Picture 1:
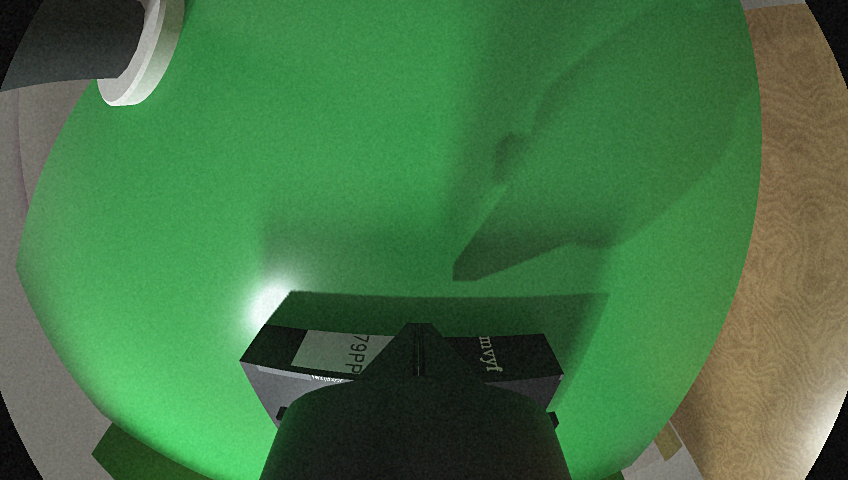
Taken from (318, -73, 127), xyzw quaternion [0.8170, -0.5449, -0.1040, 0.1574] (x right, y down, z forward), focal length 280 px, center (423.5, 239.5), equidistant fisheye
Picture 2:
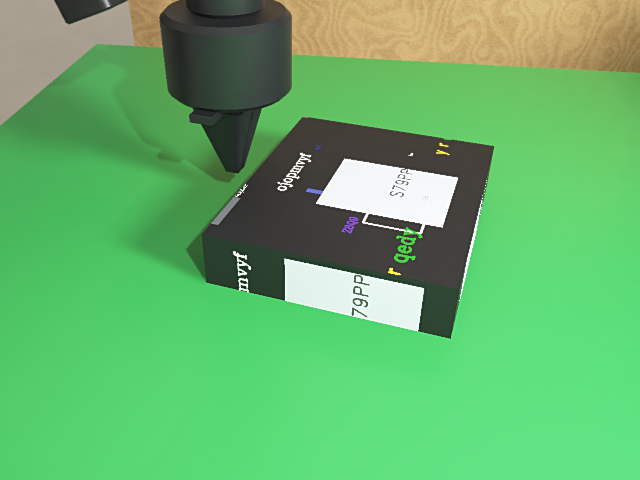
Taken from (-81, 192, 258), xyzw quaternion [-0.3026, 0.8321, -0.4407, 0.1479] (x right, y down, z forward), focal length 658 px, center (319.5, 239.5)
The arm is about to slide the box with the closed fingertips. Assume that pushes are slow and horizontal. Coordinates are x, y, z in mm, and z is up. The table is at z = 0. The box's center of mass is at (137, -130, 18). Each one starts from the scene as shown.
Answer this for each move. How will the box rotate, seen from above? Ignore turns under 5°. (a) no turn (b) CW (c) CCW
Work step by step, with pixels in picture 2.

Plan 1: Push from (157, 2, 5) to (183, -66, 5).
Center of mass: (363, 207)
Path: (201, 304) to (250, 238)
Looking along the push, its line passes 67 mm left of the center of mass.
Pushing on the left turns it clockwise.
Answer: b

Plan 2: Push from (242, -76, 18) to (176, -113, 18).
Center of mass: (363, 207)
Path: (202, 187) to (304, 198)
Looking along the push, its line passes 4 mm left of the center of mass.
That leaves almost no lever to turn it.
Answer: a
